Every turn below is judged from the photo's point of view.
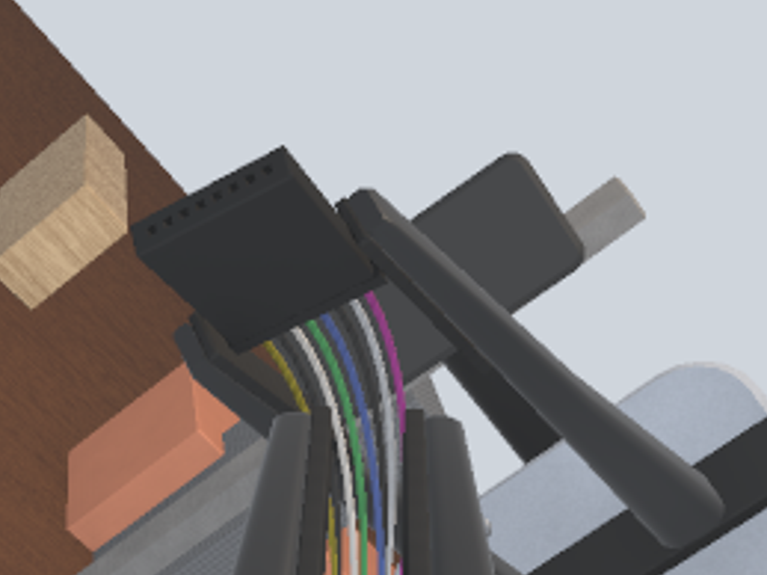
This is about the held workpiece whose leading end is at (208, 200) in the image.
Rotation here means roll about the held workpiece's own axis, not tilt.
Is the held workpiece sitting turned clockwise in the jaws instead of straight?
yes
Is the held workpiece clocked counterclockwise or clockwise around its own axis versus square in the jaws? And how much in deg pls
clockwise, 11°
